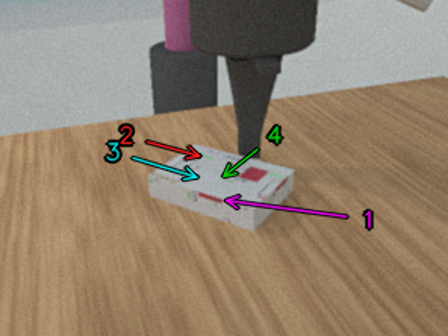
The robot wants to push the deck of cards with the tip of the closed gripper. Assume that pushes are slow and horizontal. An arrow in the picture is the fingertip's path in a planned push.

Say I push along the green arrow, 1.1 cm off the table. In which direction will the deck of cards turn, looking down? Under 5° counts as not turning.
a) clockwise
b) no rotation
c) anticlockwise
b
